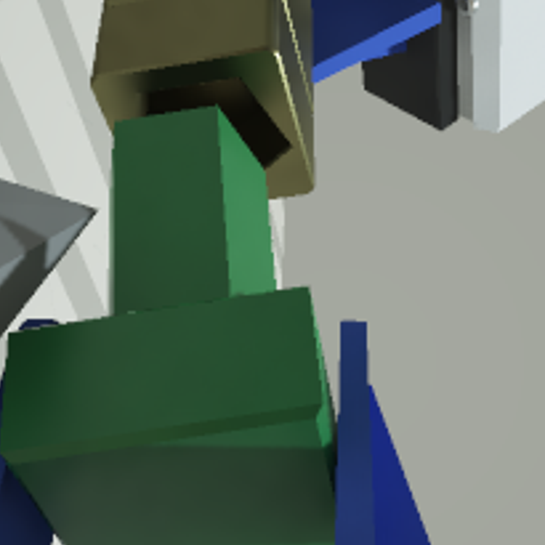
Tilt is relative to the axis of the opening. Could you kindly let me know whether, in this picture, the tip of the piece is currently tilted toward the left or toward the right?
The tip is tilted toward the left.

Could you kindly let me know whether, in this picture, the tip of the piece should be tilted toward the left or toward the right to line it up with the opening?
The tip should be tilted toward the right.

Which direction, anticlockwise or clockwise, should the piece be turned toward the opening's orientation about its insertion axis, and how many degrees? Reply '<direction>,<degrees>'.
anticlockwise,4.0

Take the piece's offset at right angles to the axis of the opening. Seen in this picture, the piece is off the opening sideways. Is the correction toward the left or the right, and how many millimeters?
Toward the right, 3 mm

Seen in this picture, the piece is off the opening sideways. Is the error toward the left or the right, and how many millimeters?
Toward the left, 3 mm

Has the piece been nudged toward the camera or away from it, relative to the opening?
Toward it

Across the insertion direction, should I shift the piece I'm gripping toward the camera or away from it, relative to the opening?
I should shift it away from the camera.
